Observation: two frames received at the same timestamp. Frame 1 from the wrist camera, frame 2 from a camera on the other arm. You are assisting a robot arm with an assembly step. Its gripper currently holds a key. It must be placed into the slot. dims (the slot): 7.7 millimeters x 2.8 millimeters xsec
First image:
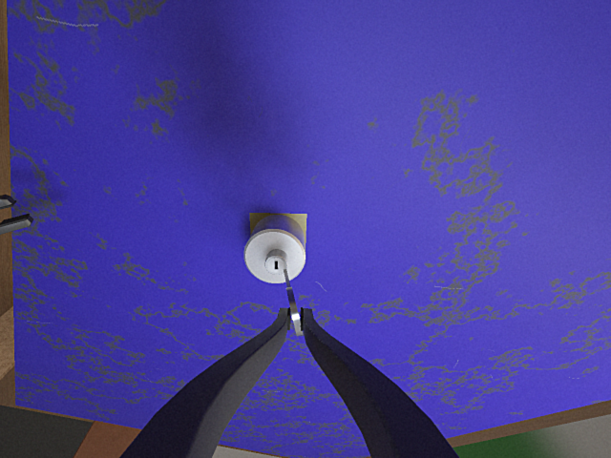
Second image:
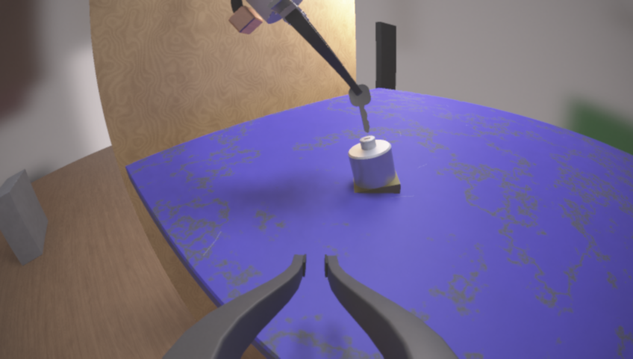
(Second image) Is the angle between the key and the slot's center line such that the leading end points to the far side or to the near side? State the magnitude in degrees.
10° to the near side

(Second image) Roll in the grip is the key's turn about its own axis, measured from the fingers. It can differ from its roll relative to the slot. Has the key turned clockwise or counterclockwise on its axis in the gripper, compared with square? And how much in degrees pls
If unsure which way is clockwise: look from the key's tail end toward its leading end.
Unclear from this view: somewhere between 5° counterclockwise and 33° counterclockwise. A closer look or another angle would help.

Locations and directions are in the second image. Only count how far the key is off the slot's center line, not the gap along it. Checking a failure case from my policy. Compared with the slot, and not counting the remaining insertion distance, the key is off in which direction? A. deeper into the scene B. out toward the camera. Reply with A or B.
A

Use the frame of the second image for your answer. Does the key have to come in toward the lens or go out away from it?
in

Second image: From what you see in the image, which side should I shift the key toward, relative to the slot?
The left

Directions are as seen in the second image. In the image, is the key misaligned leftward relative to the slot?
No

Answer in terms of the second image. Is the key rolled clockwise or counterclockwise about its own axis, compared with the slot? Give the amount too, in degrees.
Hard to tell from this view: probably between 10° clockwise and 19° counterclockwise. A closer look or another angle would help.
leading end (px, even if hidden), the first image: [285, 271]
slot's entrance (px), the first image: [276, 265]
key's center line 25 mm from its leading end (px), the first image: [289, 291]
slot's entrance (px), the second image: [367, 138]
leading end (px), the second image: [368, 132]
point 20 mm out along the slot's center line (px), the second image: [363, 122]
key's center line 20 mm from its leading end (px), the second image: [364, 115]
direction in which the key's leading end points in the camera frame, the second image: [0.24, 0.93, 0.27]
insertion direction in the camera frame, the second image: [0.28, 0.86, 0.43]
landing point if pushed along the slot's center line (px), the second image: [368, 136]
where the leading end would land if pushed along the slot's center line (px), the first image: [285, 268]

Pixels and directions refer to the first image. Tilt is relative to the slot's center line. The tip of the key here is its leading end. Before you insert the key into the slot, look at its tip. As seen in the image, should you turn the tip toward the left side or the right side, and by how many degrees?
The right side, 10 degrees

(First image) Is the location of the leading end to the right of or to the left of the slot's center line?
right

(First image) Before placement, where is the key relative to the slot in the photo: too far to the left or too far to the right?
It's too far to the right.
